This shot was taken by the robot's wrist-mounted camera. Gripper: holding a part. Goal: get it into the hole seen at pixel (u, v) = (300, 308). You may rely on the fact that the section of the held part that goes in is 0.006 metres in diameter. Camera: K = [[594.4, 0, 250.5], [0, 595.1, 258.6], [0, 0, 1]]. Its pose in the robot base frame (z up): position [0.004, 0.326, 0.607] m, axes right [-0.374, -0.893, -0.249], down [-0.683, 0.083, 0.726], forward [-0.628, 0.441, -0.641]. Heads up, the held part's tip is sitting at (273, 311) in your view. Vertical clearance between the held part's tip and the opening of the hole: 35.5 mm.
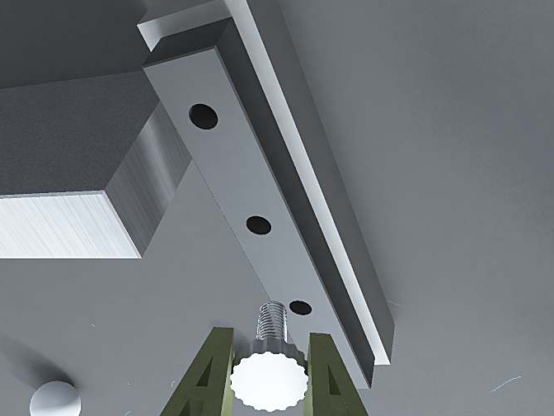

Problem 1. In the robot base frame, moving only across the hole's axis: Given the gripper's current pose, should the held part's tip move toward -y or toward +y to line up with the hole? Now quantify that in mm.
16 mm +y
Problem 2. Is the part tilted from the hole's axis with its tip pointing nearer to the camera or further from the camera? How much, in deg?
18 degrees further
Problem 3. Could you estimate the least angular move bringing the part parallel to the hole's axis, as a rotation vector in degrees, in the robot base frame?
[-16, -12, 0]
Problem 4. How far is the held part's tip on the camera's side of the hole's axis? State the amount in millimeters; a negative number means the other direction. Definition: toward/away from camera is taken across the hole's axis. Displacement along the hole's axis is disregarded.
+44
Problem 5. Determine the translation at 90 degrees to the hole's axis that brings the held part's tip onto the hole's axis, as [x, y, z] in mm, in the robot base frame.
[-41.4, 15.5, 0.0]
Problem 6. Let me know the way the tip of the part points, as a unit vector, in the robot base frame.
[-0.20, 0.27, -0.94]
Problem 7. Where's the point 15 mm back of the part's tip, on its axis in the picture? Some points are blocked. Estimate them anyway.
(270, 358)
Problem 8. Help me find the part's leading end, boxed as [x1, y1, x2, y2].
[259, 300, 286, 322]
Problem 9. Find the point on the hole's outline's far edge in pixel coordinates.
(298, 314)
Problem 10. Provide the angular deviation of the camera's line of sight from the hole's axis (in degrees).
53
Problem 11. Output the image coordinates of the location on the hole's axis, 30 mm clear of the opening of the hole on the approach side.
(278, 393)
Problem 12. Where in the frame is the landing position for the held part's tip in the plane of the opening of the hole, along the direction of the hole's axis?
(305, 200)
